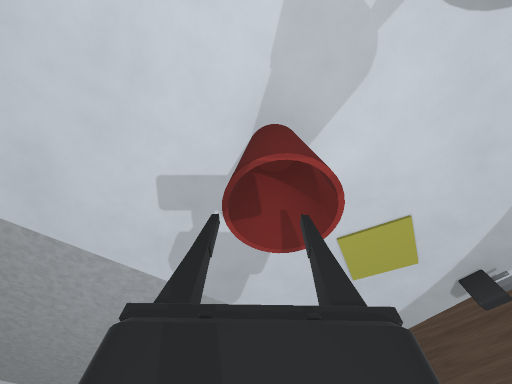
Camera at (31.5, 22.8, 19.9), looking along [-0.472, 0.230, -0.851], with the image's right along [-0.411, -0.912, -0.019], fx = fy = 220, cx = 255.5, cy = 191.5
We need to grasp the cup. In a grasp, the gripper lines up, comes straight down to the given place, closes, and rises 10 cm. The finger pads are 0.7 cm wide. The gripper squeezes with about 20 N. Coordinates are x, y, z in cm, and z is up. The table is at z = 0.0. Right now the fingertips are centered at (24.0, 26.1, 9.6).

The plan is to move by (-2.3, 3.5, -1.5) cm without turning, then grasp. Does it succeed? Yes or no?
No

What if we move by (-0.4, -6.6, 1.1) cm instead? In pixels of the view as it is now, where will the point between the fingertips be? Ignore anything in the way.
(386, 195)

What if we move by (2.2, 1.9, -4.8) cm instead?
(224, 164)

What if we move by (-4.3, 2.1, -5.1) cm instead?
(258, 225)

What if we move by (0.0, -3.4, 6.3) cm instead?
(359, 310)

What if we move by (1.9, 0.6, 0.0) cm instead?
(235, 197)

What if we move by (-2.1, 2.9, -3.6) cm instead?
(237, 221)

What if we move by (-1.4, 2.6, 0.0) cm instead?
(232, 246)

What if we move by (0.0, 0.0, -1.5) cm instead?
(259, 203)
